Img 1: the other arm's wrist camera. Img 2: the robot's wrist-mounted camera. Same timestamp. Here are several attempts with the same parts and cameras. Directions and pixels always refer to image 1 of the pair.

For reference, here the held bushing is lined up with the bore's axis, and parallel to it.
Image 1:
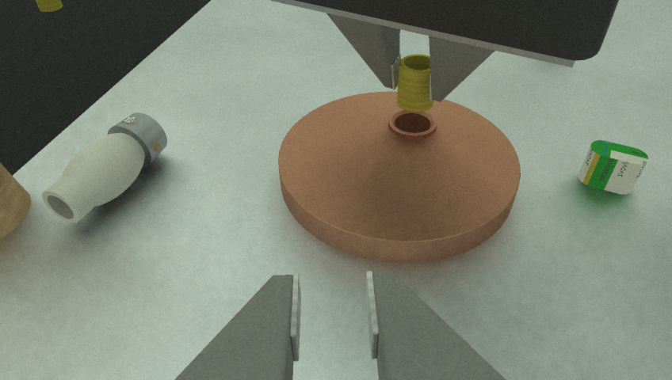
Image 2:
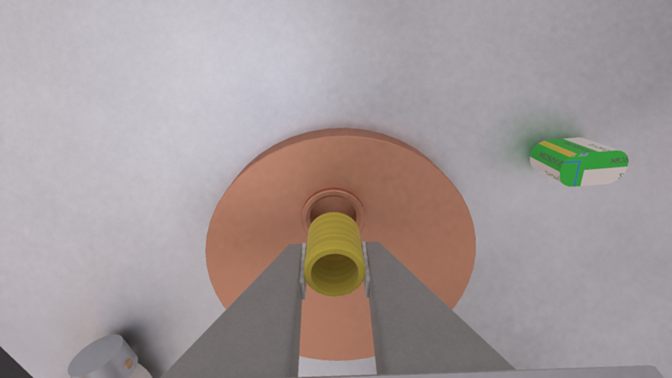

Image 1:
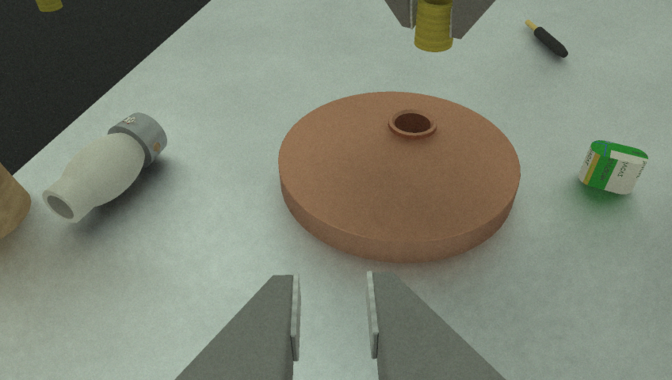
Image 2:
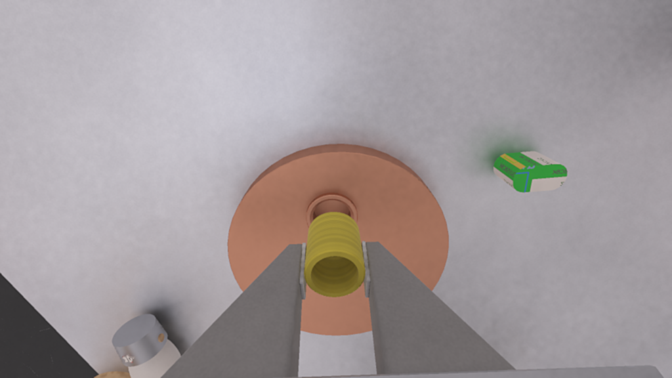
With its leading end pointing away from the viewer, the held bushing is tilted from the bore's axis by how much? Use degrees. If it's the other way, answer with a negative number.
1
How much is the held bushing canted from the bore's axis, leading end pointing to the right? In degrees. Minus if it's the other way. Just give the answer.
0
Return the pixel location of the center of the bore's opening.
[412, 120]
